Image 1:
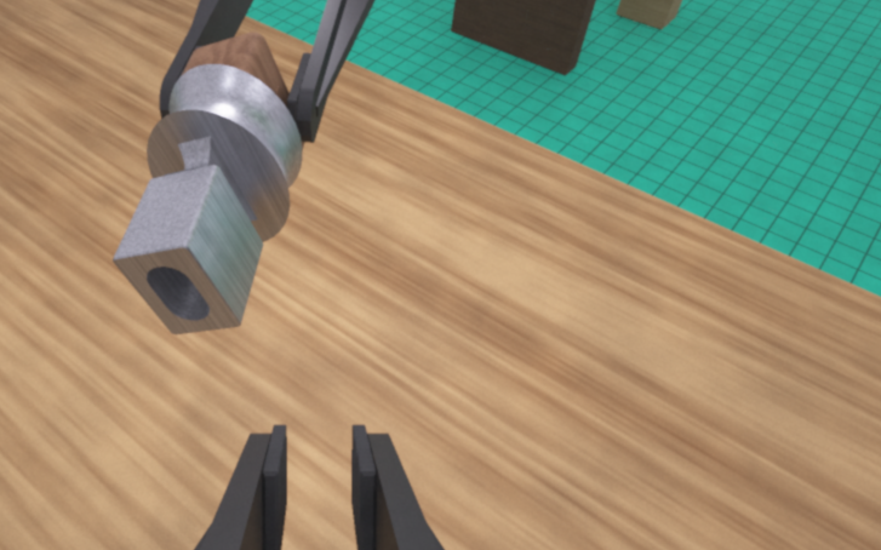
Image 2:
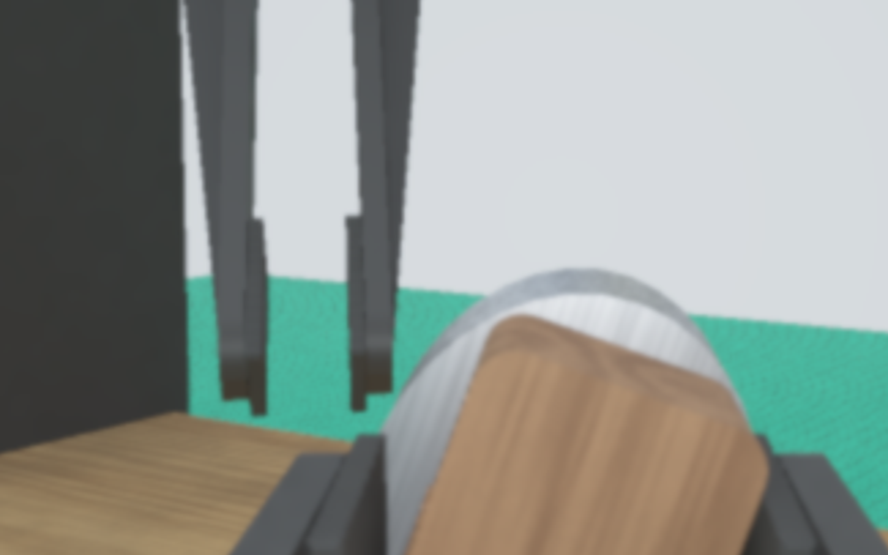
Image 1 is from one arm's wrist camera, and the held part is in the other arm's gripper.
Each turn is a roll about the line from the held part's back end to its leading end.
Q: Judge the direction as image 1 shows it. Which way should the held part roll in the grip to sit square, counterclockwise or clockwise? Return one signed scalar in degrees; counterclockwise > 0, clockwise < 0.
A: -19.9

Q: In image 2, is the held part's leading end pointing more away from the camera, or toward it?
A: Away
